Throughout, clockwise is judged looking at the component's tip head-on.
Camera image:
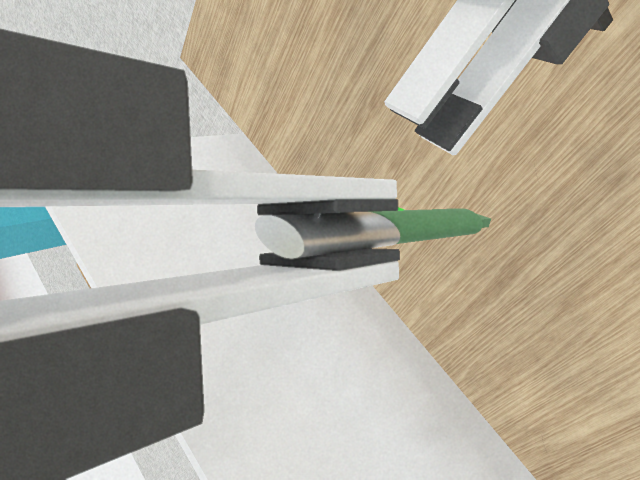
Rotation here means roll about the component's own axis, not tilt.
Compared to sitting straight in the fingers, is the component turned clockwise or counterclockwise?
counterclockwise
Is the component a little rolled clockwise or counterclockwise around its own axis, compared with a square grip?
counterclockwise
